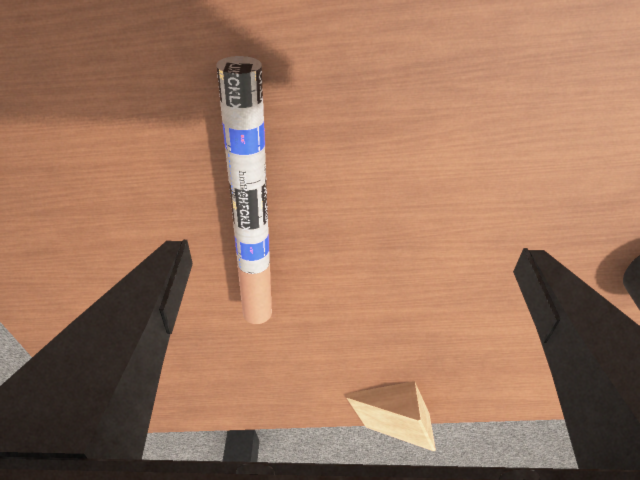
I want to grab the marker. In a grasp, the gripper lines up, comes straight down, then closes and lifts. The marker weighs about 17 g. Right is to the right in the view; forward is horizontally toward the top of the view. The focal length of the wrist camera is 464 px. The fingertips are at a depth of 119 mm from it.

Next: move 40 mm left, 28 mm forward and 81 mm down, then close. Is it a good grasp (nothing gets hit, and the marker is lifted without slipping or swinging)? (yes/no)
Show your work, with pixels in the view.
Open fingertips: [109, 28] and [353, 35]
Their height above the table: 6 mm
Way in: clear.
Between the pads: nothing. They close 6 mm to the side of it.
Answer: no

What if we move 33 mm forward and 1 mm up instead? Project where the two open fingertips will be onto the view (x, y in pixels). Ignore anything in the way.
[159, 139] and [564, 150]

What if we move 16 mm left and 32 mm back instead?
[157, 327] and [434, 333]
